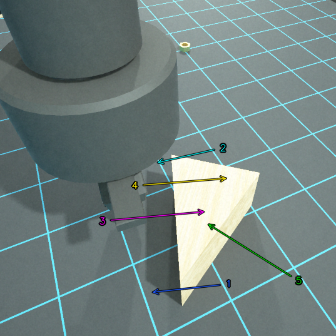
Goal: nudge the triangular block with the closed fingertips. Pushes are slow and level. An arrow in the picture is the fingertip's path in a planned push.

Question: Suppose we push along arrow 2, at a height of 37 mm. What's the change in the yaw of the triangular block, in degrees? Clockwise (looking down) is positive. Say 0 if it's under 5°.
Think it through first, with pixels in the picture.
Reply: The push goes from [214, 149] to [158, 162].
In the picture, it goes mostly left.
The center of mass is at [204, 212]. Projected to the push's height, it's at [204, 199].
The push's line passes above the center of mass.
Pushing left, above the center of mass, turns it counterclockwise.
Answer: -21
